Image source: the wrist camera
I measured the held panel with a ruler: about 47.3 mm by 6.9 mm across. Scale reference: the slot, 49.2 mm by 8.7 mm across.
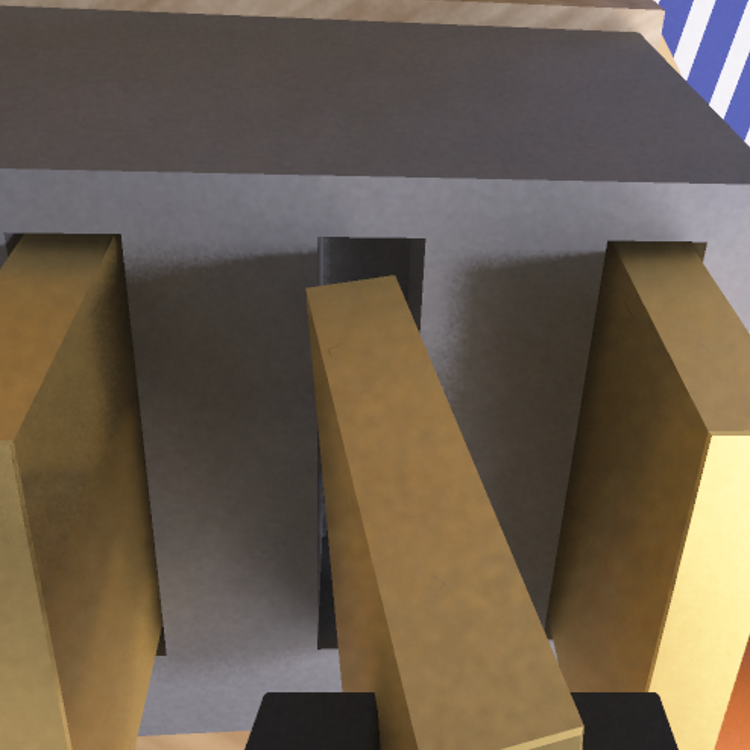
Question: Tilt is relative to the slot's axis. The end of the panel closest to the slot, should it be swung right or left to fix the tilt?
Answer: It should be swung right.
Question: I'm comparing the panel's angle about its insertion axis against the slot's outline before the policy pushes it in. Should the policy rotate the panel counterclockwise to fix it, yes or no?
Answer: No.
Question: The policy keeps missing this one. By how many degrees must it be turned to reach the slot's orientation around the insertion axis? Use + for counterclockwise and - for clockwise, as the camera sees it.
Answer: -4°
